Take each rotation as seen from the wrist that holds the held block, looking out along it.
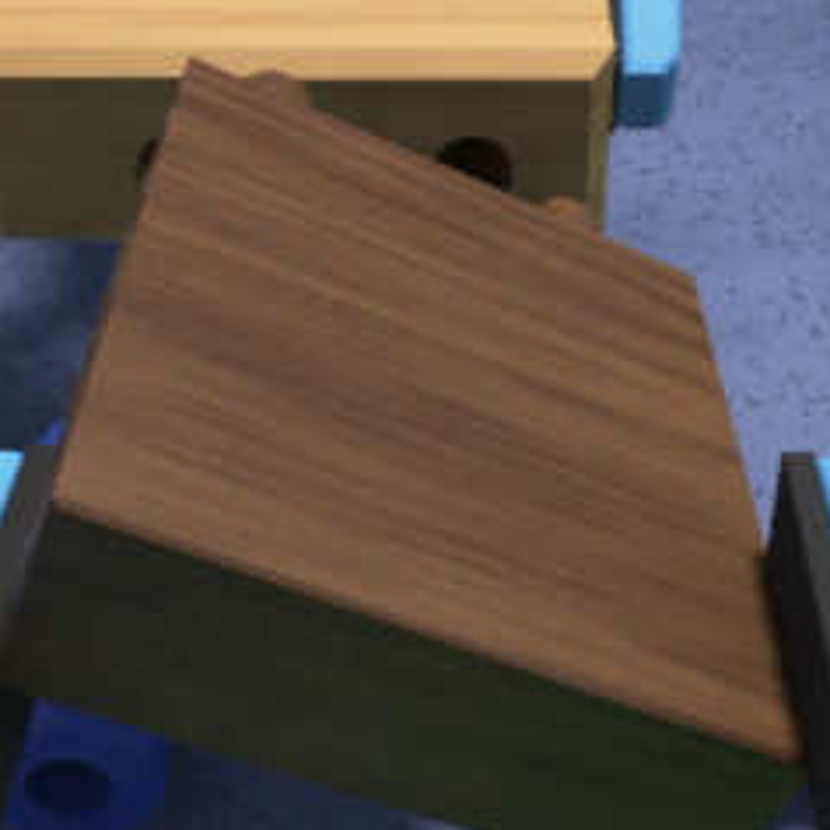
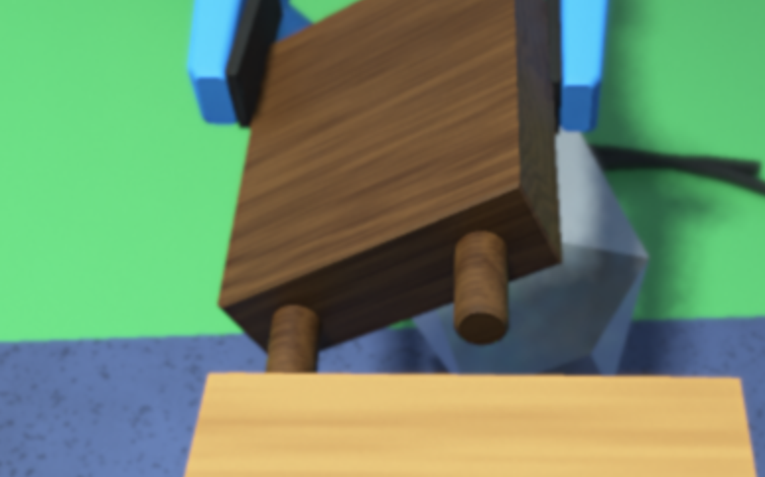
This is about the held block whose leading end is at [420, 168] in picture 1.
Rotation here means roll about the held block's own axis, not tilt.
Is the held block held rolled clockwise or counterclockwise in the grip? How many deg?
clockwise, 25 deg

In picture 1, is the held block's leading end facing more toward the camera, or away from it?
away

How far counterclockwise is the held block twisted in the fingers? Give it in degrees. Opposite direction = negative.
-25
